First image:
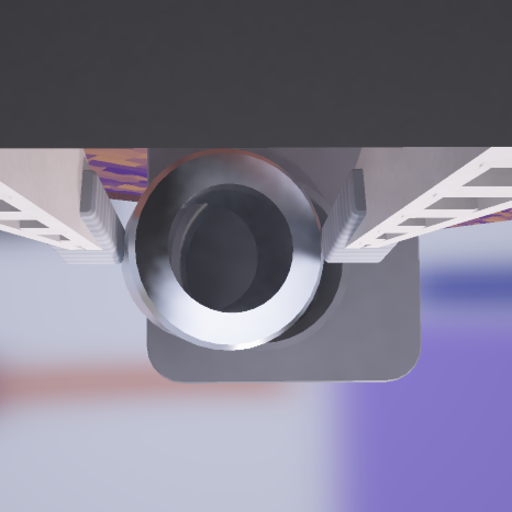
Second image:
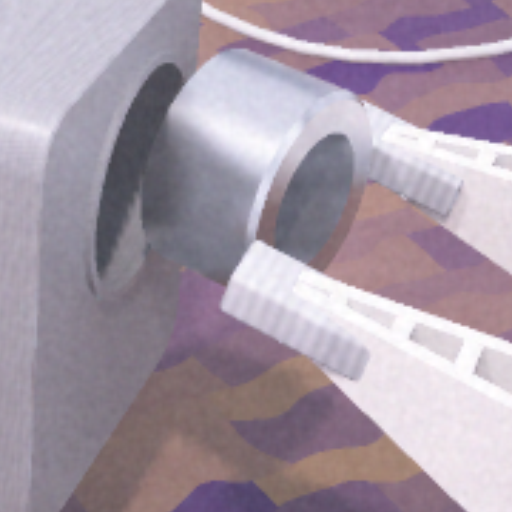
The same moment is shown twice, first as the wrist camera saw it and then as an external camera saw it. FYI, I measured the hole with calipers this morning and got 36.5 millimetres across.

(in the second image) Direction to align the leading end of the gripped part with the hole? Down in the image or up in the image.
down
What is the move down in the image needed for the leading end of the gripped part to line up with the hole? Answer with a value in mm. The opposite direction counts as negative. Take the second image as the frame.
6.3
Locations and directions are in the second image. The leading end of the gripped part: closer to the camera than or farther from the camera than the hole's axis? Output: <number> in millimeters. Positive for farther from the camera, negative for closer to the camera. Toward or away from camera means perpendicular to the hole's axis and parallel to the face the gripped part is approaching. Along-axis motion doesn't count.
10.0
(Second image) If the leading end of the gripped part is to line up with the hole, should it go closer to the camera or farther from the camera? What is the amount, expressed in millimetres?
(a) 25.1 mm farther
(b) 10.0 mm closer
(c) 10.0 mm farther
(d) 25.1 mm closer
b
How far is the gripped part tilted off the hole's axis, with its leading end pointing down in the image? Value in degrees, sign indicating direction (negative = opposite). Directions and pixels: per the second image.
-8
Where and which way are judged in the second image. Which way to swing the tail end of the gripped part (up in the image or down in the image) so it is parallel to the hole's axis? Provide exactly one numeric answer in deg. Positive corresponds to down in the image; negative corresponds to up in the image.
-8
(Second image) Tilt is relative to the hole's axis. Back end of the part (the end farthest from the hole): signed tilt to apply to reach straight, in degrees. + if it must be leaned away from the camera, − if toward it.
12°
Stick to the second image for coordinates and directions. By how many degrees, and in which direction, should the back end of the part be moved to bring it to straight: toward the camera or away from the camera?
12°, away from the camera
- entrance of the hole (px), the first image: (260, 260)
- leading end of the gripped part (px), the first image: (206, 256)
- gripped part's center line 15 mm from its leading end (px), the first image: (224, 250)
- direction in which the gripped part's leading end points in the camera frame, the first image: [-0.26, 0.04, 0.97]
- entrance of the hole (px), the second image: (142, 176)
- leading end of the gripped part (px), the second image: (207, 153)
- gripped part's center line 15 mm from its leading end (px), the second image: (286, 188)
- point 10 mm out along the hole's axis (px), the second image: (202, 193)
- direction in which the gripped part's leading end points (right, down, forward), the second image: [-0.76, -0.28, 0.58]
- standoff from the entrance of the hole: 6.4 mm
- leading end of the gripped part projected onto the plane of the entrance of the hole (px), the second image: (170, 142)
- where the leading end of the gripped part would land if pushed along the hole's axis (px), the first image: (207, 259)
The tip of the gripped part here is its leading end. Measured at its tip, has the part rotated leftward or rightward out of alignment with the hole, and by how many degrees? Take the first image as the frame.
Leftward, 14°
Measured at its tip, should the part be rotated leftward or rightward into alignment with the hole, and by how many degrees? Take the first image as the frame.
Rightward, 14°
